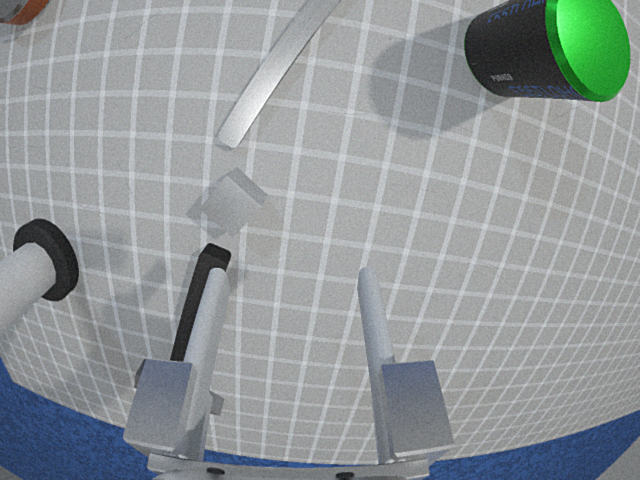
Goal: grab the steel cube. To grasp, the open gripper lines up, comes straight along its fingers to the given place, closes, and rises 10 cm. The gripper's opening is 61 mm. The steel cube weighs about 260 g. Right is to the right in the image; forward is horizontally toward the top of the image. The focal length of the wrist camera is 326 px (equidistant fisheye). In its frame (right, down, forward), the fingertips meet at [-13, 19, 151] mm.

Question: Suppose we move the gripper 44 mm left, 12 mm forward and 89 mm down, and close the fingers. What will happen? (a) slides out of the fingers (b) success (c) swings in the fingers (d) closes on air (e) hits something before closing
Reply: b

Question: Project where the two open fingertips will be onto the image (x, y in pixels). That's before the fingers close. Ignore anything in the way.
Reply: [197, 204] and [279, 202]

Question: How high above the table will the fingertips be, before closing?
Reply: 23 mm

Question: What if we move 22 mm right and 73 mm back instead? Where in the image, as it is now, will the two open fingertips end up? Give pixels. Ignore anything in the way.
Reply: [284, 386] and [386, 383]

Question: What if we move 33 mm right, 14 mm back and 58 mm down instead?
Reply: [302, 256] and [395, 254]
